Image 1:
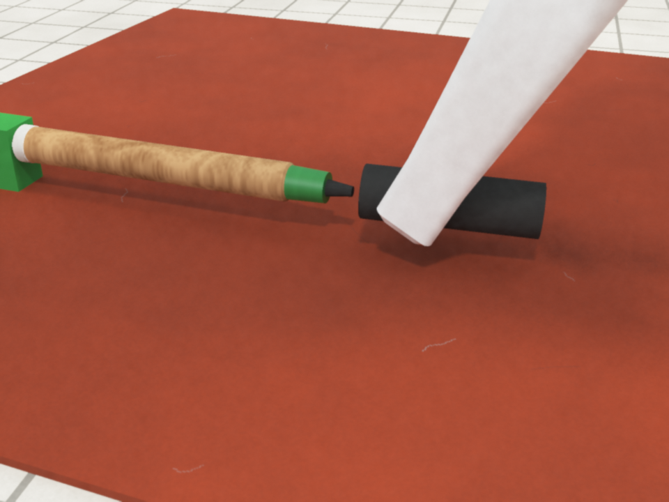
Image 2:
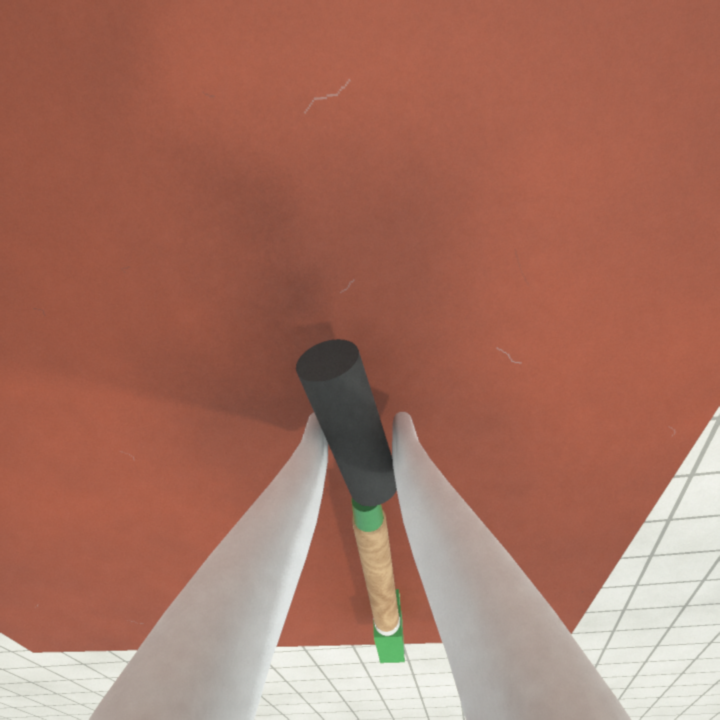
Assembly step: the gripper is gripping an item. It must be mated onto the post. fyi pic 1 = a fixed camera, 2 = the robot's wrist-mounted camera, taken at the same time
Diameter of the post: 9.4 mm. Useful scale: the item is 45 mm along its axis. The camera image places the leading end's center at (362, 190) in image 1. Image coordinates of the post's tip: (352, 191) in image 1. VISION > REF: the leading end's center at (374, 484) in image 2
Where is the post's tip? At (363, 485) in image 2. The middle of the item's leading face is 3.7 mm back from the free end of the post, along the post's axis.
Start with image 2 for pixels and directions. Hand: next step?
Swing the item's rear end 8° right and 3° to the near side, pivoting on its leading end. Shift the item 3.2 mm left and 2.8 mm to the far side. Then push it straight on.

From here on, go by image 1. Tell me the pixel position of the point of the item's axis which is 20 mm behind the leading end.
(440, 199)

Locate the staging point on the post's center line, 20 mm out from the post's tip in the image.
(427, 202)

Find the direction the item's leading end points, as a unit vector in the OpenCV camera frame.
[-0.98, -0.12, 0.14]

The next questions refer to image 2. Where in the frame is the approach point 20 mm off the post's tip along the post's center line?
(355, 440)

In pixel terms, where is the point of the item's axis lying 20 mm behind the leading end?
(356, 436)

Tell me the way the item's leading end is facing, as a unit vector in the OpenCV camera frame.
[0.24, 0.76, 0.60]

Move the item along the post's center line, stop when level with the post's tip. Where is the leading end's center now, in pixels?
(375, 491)

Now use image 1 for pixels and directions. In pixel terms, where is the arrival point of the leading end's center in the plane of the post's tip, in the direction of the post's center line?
(348, 188)
